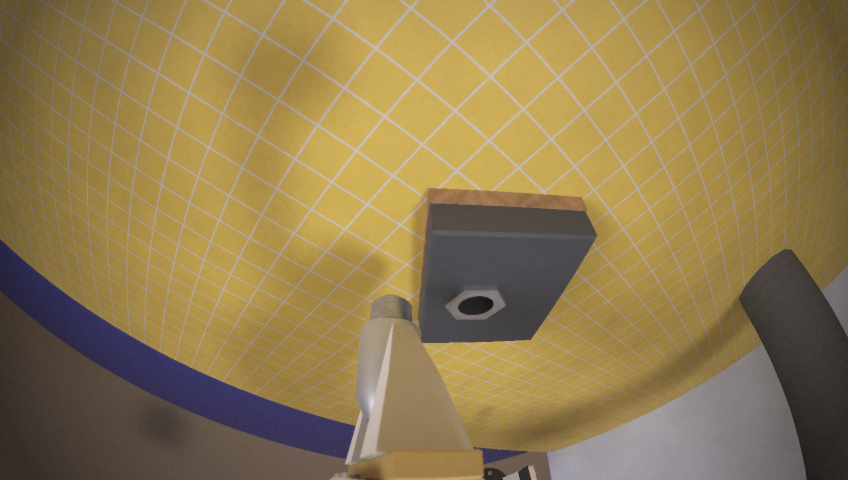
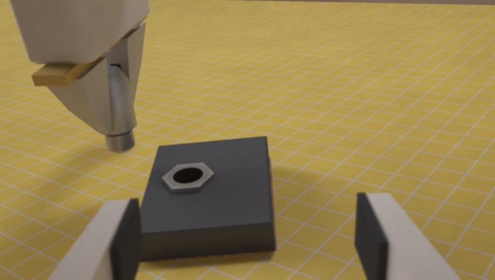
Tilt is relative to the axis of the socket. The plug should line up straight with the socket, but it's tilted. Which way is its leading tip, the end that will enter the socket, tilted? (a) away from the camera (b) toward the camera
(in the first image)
a

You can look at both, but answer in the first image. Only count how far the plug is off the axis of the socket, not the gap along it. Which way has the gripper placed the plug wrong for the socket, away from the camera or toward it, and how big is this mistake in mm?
Toward the camera, 23 mm.

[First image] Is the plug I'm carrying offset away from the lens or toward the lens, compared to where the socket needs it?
It's offset toward the lens.

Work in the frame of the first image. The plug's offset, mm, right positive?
-35 mm
